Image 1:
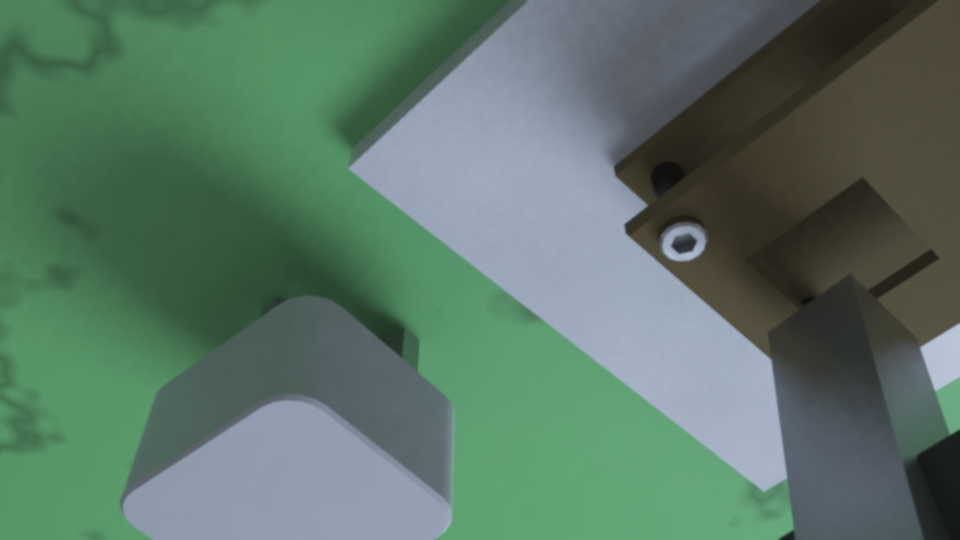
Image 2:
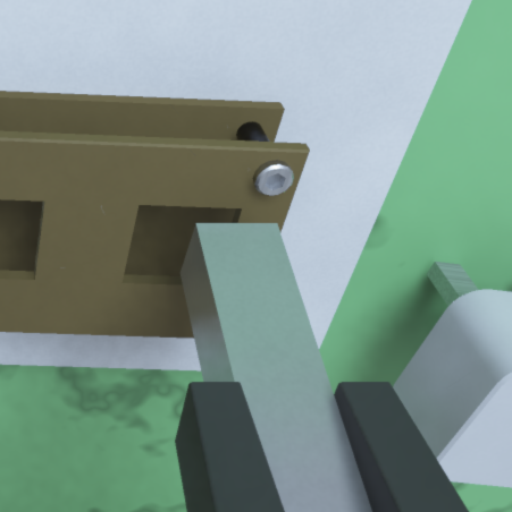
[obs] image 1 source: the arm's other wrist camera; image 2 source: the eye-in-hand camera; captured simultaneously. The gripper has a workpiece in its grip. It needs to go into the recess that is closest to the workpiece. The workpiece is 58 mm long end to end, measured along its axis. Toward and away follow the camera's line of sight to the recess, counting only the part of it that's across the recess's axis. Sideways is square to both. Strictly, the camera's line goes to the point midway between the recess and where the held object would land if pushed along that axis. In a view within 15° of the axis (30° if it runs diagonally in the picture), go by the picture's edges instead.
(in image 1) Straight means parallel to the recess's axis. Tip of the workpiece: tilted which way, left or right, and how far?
4° to the right
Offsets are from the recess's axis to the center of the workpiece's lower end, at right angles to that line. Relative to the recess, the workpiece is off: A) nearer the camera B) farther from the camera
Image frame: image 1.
B
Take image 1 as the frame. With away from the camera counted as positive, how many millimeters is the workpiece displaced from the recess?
7 mm
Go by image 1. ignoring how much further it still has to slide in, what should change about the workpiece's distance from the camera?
make it closer
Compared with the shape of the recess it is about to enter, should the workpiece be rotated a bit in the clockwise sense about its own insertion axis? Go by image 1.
Yes
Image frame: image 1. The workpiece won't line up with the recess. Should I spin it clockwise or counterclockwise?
Spin it 3° clockwise.
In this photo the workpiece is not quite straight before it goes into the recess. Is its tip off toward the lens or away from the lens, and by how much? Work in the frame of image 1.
Away from the lens, 11°
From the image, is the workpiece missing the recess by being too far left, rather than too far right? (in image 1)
Yes
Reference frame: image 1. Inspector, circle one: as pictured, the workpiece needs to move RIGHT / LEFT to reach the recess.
Right
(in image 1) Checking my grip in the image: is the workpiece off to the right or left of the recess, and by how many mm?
Left, 4 mm
